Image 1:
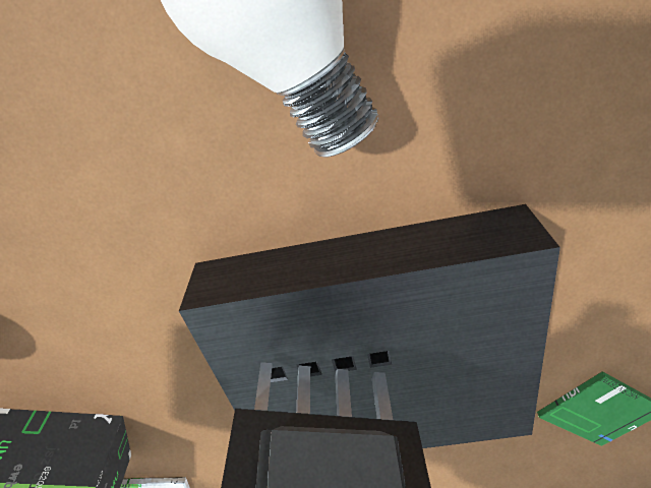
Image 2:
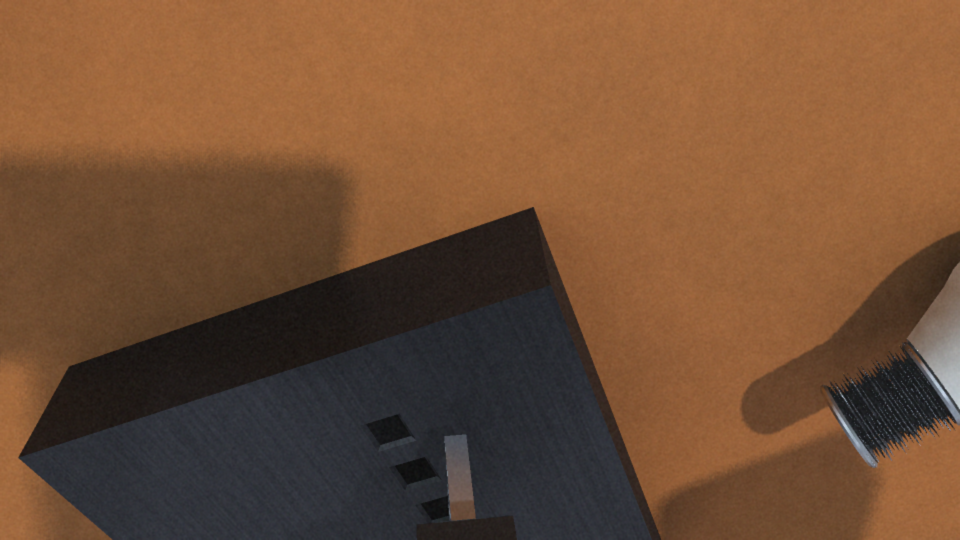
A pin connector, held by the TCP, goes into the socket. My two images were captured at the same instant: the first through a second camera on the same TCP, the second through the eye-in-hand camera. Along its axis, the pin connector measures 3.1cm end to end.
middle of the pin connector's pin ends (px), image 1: (322, 371)
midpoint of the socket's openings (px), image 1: (326, 367)
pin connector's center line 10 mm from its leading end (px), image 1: (323, 413)
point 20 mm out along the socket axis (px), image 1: (330, 456)
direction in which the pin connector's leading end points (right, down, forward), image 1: [-0.01, -0.54, 0.84]
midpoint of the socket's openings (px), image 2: (428, 492)
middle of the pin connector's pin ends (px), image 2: (458, 511)
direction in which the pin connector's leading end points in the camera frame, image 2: [-0.10, -0.58, 0.81]
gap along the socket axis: 0.40 cm
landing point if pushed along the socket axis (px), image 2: (457, 483)
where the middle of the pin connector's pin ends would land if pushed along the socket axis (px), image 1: (322, 356)
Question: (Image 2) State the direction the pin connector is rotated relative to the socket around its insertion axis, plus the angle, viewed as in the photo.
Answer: clockwise, 20°
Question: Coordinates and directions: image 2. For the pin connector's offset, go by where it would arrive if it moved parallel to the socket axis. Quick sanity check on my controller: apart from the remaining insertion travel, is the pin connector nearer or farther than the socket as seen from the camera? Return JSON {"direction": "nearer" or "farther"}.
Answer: {"direction": "nearer"}
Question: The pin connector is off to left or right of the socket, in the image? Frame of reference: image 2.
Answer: Right
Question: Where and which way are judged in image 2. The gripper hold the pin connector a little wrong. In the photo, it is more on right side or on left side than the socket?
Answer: Right side
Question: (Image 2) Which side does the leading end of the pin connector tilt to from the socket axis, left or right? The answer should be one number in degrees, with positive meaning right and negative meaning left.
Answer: -3
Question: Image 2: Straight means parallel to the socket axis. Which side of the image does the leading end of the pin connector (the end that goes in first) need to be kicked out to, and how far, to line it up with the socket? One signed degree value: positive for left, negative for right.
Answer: -3°
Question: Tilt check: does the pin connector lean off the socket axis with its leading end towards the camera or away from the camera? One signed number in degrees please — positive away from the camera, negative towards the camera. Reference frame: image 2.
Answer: 1
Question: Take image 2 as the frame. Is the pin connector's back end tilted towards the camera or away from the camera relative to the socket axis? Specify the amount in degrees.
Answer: 1° towards
